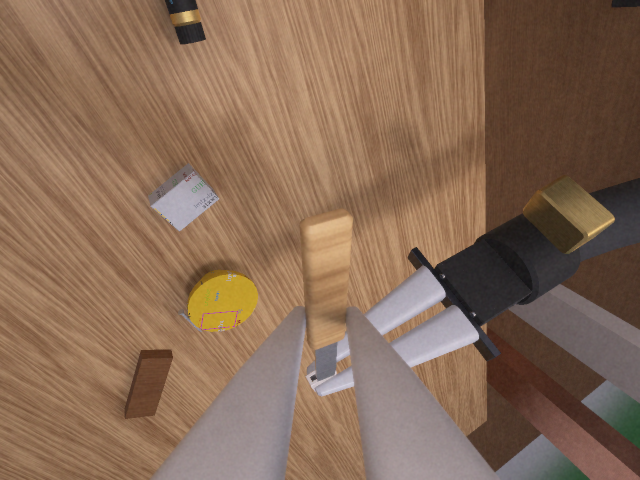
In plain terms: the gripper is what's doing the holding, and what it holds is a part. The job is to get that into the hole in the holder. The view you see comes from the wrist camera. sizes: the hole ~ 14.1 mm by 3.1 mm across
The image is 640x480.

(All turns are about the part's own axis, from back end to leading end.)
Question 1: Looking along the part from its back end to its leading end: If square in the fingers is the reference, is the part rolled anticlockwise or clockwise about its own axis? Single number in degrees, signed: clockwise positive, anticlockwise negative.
-23
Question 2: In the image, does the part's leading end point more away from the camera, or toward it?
Away
